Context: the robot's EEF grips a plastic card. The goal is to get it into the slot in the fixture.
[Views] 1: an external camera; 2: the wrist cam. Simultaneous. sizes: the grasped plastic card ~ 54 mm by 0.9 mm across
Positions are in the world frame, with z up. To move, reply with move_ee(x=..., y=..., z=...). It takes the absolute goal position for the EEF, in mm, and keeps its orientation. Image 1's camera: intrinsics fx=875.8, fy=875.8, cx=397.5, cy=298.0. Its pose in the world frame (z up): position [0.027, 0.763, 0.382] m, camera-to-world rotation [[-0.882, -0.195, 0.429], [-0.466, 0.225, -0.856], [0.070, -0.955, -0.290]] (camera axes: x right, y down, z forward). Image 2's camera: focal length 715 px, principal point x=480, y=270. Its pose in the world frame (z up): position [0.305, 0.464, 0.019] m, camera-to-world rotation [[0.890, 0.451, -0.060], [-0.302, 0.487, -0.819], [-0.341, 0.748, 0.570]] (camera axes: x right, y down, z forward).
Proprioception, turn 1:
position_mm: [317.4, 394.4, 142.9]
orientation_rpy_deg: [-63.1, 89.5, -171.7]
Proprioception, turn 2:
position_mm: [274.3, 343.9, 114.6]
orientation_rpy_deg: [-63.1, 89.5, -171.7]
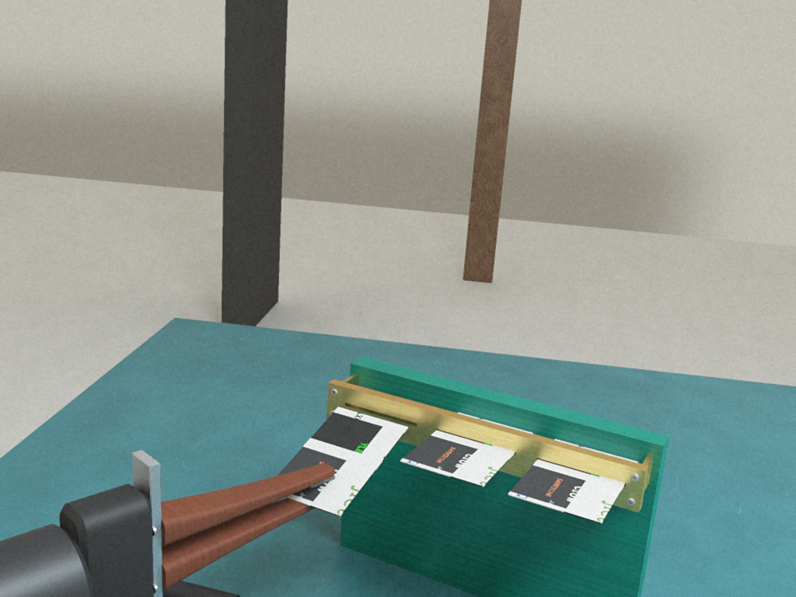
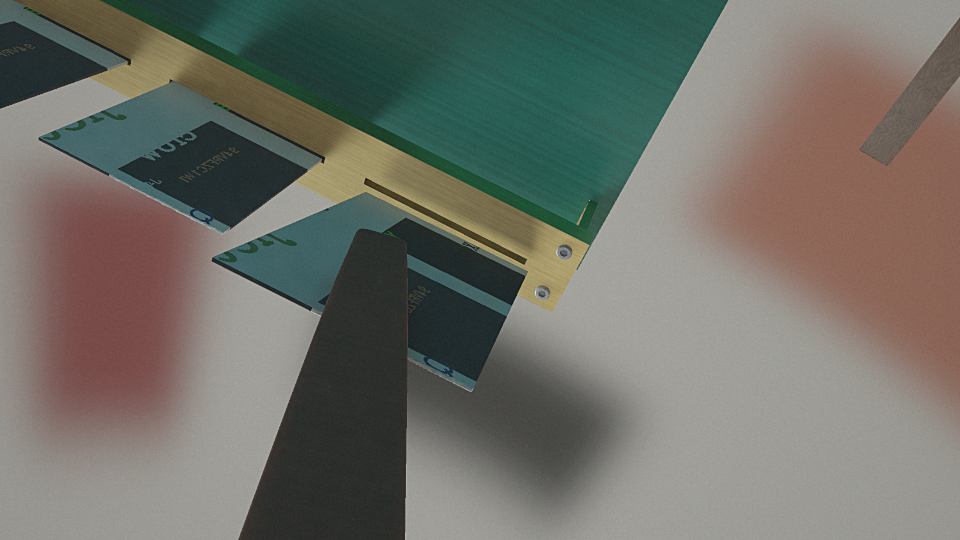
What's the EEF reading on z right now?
114.6
